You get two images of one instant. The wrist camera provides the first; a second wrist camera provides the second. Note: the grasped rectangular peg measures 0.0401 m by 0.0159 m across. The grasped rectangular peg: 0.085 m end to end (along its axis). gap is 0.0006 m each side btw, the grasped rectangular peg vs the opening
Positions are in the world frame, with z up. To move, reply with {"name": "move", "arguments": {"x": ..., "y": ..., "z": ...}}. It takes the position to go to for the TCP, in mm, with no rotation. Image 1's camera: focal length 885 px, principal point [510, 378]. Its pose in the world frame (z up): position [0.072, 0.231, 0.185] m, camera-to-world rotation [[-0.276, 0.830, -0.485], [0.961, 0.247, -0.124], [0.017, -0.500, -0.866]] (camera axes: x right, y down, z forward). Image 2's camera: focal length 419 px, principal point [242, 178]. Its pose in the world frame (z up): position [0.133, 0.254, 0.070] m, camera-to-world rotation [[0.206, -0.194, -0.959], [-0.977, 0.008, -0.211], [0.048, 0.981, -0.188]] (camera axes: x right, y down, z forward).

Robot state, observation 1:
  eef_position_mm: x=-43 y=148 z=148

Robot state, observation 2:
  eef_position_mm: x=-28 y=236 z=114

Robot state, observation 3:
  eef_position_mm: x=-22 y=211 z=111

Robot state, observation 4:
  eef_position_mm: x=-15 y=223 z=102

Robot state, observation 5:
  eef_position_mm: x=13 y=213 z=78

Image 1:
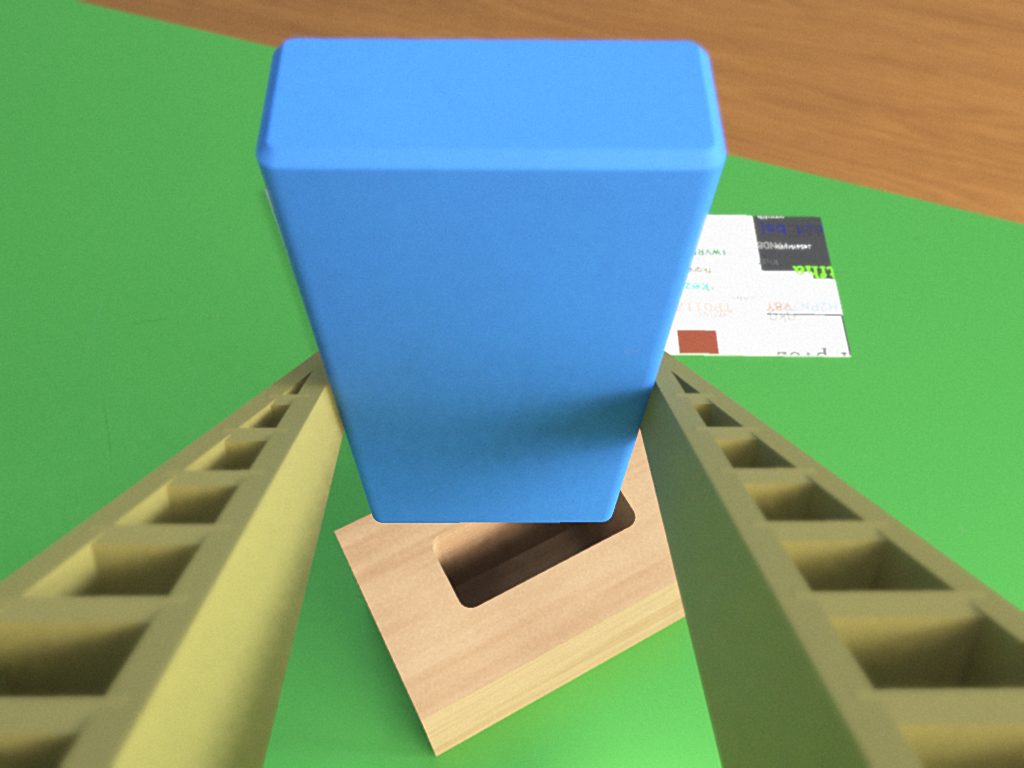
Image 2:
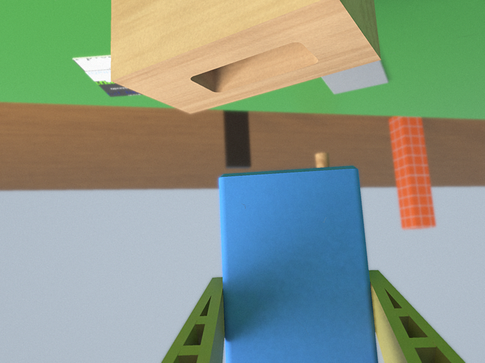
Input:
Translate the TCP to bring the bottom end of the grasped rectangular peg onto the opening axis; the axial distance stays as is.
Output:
{"name": "move", "arguments": {"x": 6, "y": 220, "z": 78}}
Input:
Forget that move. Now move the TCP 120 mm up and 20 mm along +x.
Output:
{"name": "move", "arguments": {"x": 33, "y": 213, "z": 198}}
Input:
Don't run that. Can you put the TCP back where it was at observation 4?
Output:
{"name": "move", "arguments": {"x": -15, "y": 223, "z": 102}}
